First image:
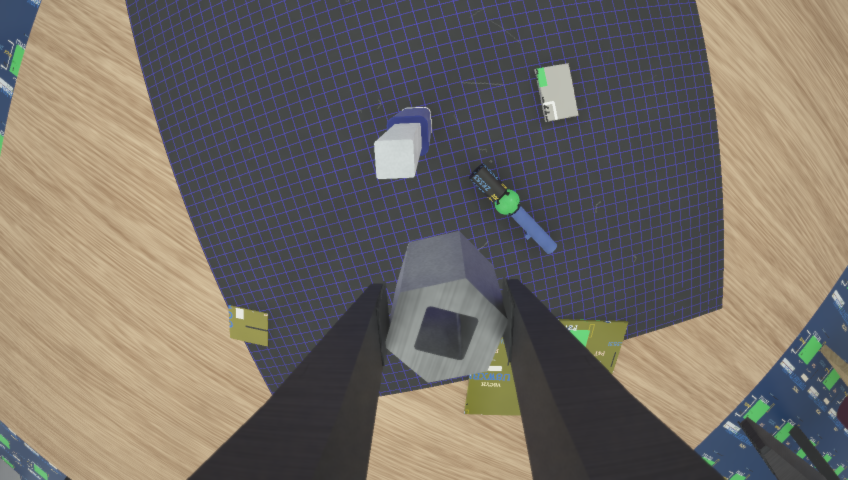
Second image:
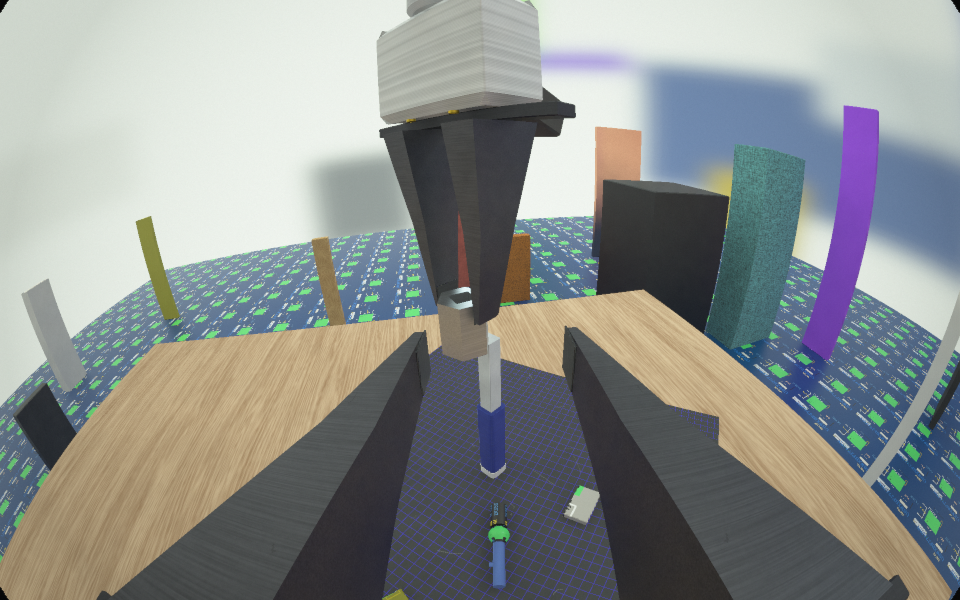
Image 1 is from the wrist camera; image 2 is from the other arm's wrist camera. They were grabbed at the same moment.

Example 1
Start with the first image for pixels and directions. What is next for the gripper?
Roll the grasped hex adapter 18° counterclockwise, as seen from its back end. Shift the grasped hex adapter 21 mm left and 32 mm to the near side. Then guide it straight on.

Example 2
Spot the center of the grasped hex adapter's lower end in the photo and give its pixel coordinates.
(444, 276)

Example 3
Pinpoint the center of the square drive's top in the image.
(394, 159)

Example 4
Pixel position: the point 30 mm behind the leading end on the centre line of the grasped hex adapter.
(445, 324)

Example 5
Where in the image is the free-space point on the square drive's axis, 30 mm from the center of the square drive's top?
(383, 178)

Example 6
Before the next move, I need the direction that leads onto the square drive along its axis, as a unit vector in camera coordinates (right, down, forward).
[0.03, -0.34, 0.94]

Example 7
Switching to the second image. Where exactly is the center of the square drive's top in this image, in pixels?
(488, 338)

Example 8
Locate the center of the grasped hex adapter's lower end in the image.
(466, 347)

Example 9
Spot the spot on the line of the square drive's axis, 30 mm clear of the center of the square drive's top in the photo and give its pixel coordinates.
(487, 301)

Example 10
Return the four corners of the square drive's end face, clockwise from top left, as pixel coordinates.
(476, 339), (488, 332), (500, 338), (488, 345)

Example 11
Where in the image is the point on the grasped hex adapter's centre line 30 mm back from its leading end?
(462, 304)

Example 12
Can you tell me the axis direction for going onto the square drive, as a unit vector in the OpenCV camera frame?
[0.04, 0.91, 0.42]

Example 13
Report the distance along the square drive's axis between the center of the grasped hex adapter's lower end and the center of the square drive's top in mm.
15 mm

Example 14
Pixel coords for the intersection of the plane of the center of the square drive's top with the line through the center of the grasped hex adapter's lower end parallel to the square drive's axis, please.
(467, 367)

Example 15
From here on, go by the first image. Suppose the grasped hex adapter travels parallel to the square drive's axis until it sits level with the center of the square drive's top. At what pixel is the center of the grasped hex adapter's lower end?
(443, 257)

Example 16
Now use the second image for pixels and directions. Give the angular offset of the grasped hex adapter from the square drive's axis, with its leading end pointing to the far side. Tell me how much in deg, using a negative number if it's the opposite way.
0

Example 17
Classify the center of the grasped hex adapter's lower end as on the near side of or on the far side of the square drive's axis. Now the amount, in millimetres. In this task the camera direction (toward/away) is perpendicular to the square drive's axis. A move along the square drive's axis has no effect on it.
near side, 35 mm

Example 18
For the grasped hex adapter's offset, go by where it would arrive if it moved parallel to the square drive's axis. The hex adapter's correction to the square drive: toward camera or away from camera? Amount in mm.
Away from camera, 35 mm.
